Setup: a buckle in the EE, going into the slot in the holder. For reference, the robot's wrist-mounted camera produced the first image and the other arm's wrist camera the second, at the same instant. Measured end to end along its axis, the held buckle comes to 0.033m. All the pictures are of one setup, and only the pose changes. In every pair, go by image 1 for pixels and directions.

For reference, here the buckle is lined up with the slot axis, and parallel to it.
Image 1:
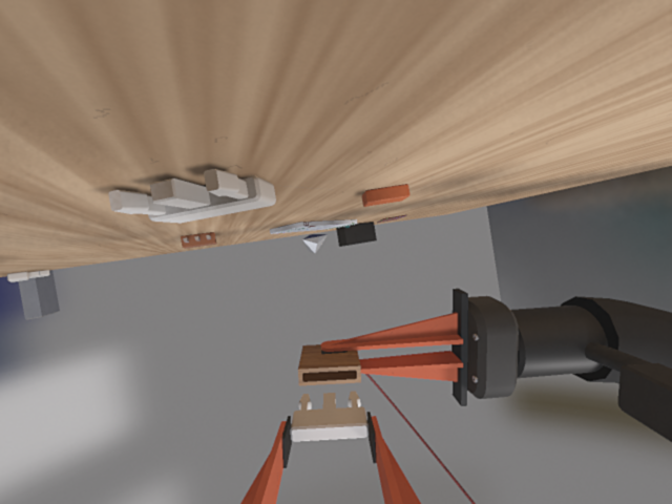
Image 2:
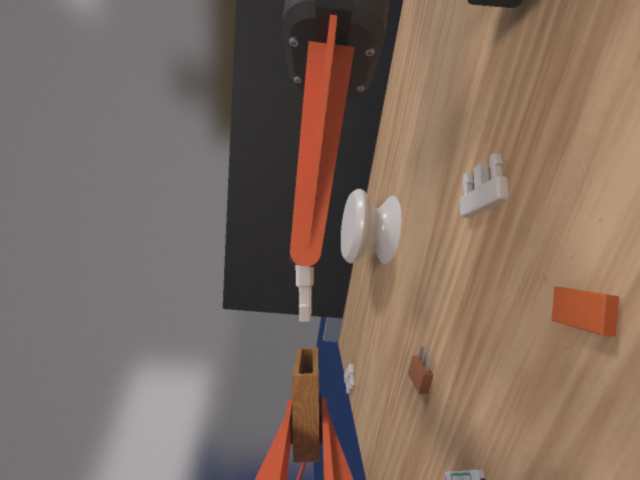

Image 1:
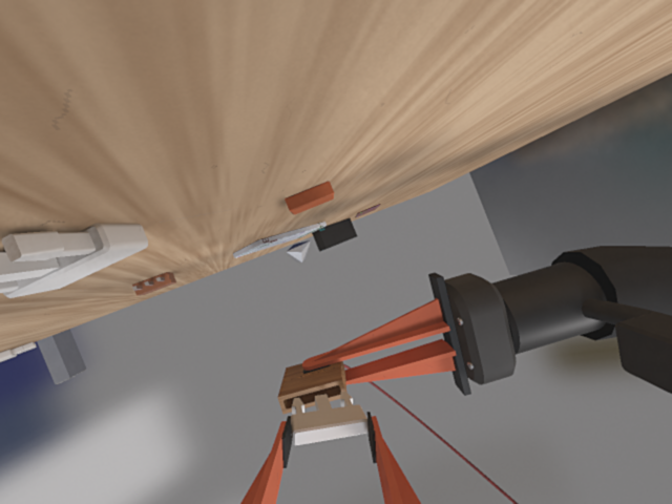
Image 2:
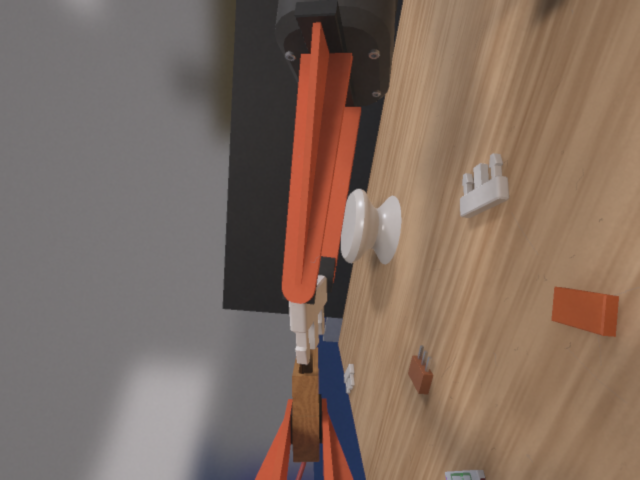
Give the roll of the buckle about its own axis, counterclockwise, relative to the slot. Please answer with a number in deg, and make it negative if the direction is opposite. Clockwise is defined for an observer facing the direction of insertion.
-16
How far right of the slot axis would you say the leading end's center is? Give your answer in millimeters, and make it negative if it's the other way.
5.3
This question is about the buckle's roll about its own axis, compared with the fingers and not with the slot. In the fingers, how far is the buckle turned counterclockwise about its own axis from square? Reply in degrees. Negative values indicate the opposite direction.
-2
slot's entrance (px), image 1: [312, 397]
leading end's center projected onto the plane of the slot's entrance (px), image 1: [321, 390]

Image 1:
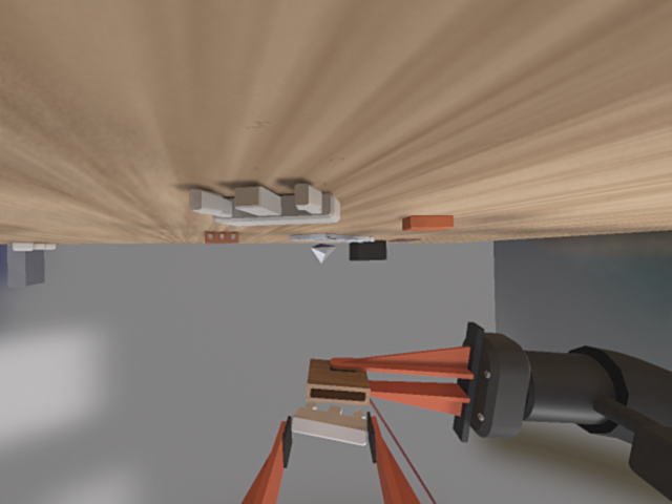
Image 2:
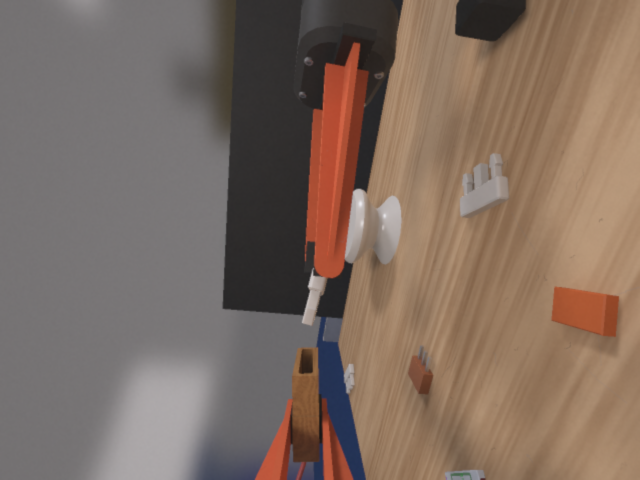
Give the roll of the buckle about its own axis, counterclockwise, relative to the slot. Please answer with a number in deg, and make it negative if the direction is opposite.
-2
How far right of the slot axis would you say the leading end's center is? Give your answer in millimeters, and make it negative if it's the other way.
-1.9
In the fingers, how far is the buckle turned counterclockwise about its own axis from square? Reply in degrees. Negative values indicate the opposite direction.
-11
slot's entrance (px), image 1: [338, 394]
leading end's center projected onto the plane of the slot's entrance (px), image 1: [335, 393]

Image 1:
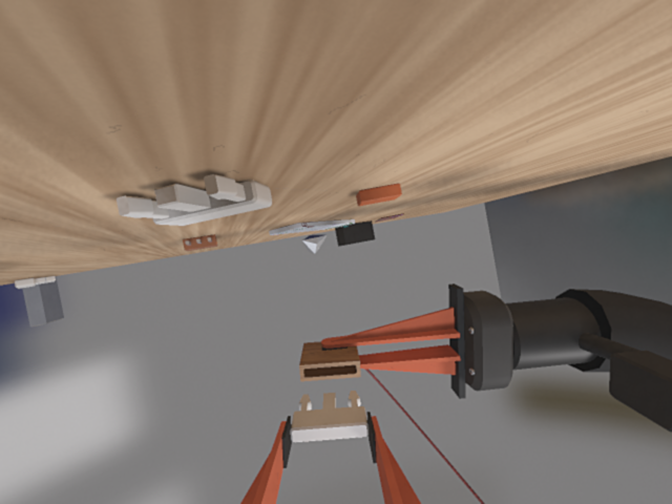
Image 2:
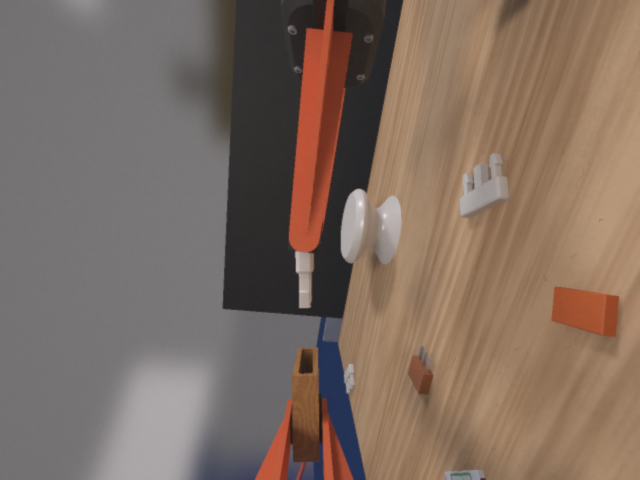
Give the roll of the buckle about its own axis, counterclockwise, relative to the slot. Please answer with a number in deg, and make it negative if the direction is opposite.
0
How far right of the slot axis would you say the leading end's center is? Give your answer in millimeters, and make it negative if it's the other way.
-0.3
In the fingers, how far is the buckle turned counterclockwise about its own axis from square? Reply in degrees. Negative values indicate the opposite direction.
1
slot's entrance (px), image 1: [330, 371]
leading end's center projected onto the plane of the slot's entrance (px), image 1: [329, 371]

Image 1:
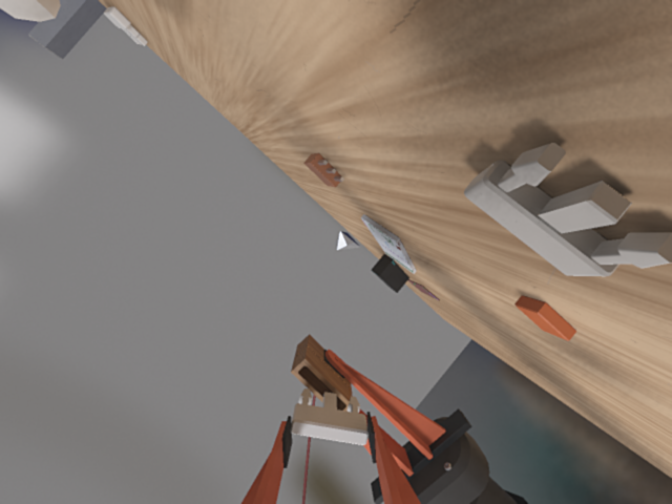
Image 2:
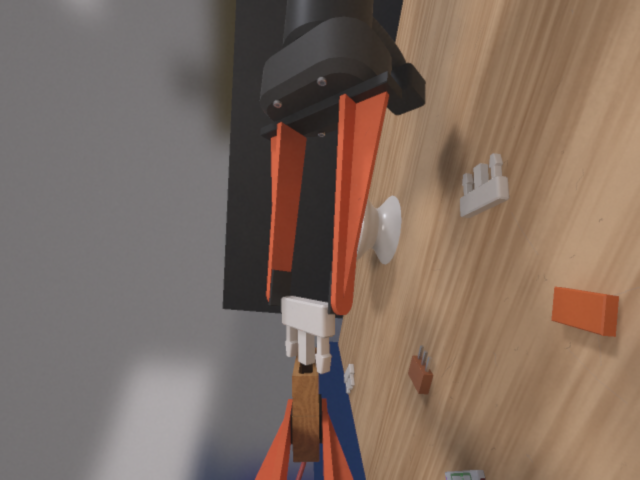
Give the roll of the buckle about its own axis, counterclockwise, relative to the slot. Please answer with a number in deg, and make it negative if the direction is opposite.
36
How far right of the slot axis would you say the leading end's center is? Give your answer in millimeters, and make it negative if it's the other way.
4.6
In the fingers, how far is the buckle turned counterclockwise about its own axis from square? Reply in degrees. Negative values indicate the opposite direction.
-14
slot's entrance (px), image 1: [322, 389]
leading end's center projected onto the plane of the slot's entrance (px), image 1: [329, 395]

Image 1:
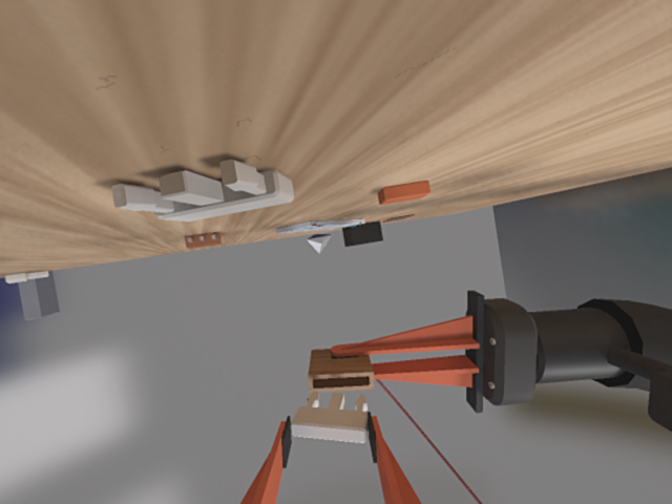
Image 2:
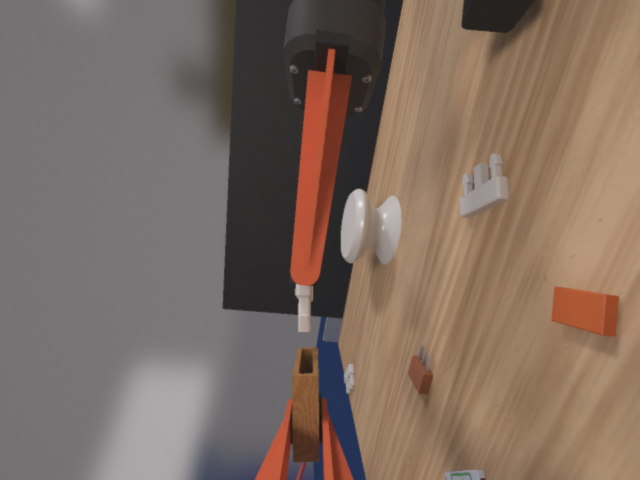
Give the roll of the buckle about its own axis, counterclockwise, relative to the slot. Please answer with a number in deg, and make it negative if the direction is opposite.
0
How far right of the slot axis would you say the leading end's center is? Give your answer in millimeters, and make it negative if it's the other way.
-2.1
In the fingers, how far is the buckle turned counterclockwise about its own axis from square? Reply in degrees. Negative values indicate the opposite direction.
0
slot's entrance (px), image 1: [341, 382]
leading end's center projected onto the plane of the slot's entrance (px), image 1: [338, 383]
